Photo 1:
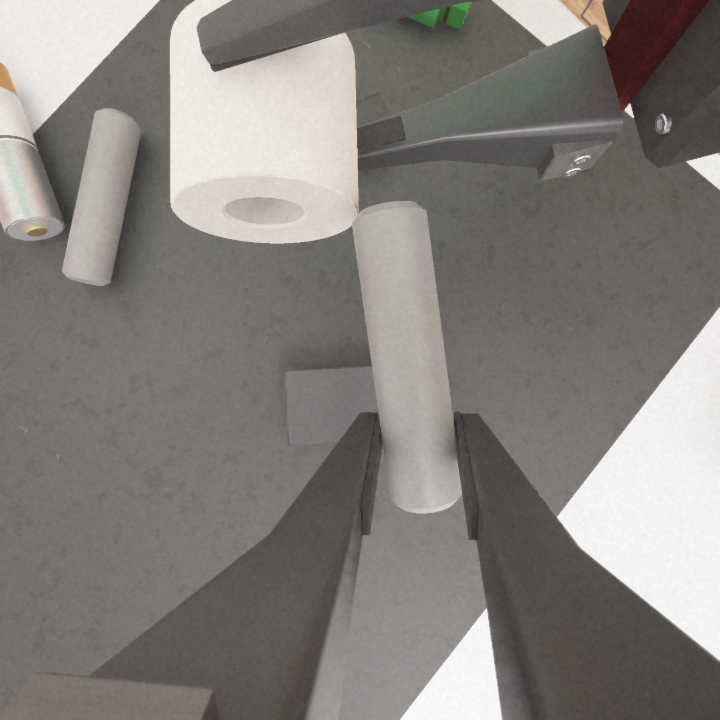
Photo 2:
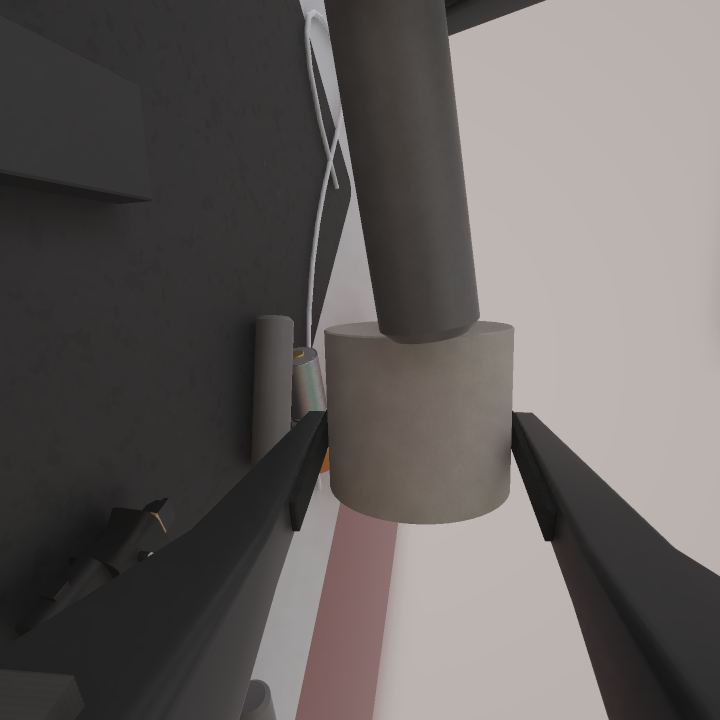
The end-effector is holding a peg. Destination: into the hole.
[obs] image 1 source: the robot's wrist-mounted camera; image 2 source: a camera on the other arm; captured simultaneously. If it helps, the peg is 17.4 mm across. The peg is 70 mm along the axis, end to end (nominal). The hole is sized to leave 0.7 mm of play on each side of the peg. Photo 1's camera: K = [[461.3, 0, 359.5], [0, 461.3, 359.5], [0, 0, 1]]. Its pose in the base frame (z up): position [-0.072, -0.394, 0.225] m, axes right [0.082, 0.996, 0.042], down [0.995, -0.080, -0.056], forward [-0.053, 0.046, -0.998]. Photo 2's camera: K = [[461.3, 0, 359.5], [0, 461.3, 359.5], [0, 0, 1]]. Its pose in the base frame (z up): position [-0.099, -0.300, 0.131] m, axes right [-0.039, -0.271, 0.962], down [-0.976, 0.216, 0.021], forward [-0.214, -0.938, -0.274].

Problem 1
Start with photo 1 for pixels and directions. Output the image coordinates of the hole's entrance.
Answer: (265, 214)
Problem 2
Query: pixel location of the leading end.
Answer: (387, 209)
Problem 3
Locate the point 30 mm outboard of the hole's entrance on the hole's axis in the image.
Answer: (267, 338)
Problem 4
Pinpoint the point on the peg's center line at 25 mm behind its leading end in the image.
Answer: (402, 317)
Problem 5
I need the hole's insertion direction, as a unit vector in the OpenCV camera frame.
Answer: [-0.02, -1.00, 0.05]
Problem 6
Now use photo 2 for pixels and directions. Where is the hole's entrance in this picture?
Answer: (422, 326)
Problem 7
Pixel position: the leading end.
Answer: (430, 333)
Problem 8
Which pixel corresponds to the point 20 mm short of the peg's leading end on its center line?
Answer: (413, 215)
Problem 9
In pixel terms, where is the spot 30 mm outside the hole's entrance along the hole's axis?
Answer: (421, 194)
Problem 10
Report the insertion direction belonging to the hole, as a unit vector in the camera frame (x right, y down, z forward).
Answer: [0.03, 0.99, 0.16]
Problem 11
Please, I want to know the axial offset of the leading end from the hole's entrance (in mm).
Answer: 1.3
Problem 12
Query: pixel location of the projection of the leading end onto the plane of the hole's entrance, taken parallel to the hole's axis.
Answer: (430, 341)
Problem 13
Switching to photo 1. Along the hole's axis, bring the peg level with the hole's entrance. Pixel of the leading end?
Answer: (387, 204)
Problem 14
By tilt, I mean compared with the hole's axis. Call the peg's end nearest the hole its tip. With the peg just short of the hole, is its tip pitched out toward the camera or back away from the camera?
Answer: Out toward the camera
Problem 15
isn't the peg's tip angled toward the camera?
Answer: yes
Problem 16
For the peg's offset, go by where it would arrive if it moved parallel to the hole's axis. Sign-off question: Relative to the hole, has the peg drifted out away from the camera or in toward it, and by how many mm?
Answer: In toward the camera, 6.3 mm
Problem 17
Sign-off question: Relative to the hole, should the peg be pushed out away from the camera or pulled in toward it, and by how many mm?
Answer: Out away from the camera, 6.3 mm
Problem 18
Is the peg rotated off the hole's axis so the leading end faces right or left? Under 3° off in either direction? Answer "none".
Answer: left
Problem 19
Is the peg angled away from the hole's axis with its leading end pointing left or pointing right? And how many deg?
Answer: 7° left
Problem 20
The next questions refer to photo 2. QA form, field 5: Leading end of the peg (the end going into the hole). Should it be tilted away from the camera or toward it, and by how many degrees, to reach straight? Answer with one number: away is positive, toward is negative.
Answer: -6°
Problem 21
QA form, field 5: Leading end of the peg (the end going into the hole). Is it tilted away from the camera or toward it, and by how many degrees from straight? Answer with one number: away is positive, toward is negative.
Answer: 6°
